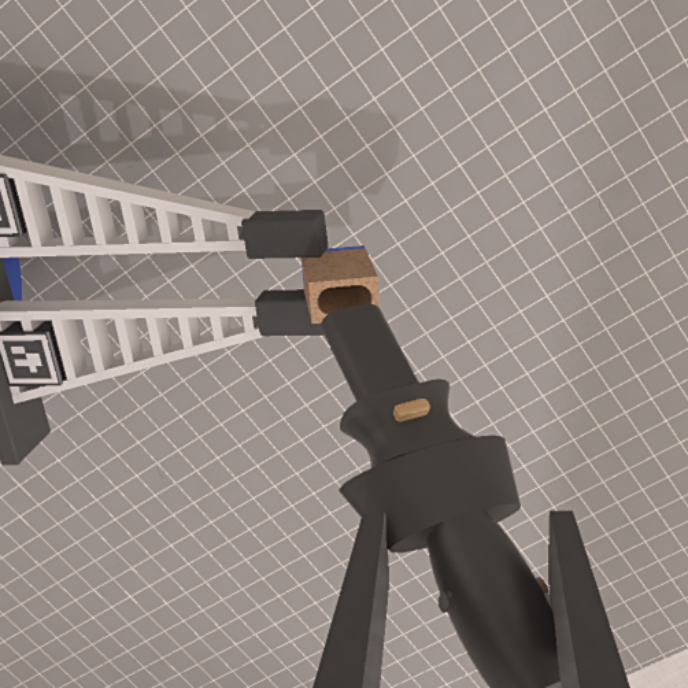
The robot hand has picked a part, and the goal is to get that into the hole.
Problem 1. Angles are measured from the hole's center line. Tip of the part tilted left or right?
Left
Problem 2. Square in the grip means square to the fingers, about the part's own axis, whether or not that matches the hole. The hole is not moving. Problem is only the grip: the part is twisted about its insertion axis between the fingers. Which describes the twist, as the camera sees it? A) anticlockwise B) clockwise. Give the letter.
B
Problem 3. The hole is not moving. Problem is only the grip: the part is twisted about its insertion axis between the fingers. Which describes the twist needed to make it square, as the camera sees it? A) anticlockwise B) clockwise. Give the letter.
A
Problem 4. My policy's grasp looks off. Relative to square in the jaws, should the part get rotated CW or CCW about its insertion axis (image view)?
CCW
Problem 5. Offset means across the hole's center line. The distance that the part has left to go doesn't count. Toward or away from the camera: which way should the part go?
Away from the camera
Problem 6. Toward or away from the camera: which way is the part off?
Toward the camera
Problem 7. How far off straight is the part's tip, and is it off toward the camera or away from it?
33°, toward the camera
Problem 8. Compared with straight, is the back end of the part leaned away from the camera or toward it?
Away from the camera
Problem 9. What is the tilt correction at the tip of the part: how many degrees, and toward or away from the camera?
33° away from the camera
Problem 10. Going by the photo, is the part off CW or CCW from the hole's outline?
It's off 4° CW.
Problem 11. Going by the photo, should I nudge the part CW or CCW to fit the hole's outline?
Nudge it 4° CCW.
